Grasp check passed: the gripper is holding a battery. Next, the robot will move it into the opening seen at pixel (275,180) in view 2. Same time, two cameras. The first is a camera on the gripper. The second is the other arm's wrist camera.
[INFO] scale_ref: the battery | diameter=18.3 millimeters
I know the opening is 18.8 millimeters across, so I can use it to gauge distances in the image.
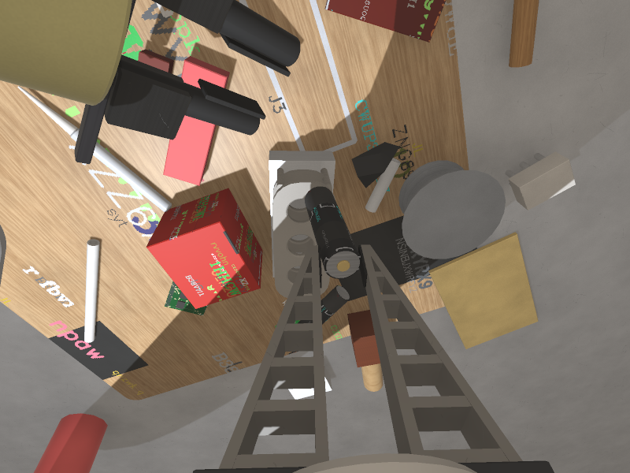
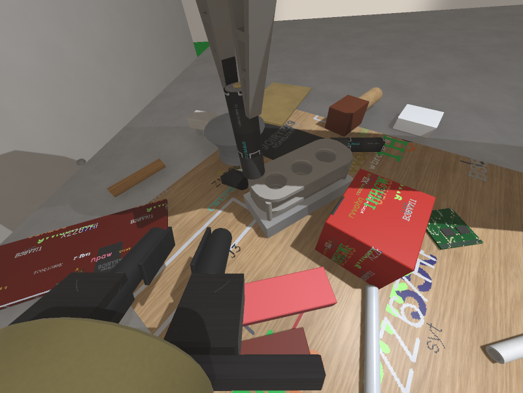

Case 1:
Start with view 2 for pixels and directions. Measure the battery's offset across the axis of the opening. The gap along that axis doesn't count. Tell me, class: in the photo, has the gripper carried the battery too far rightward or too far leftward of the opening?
It has carried it too far leftward.

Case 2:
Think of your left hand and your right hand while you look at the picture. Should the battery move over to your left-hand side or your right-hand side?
It should move over to the right-hand side.

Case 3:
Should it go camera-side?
Yes.

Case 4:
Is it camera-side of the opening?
No.

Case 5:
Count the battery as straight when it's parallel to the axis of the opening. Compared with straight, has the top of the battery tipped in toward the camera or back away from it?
It has tipped 4 degrees back away from the camera.

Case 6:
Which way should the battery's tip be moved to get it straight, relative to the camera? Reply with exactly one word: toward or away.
away

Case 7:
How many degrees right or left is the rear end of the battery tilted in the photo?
2° left.

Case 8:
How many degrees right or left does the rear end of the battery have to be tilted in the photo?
2° right.
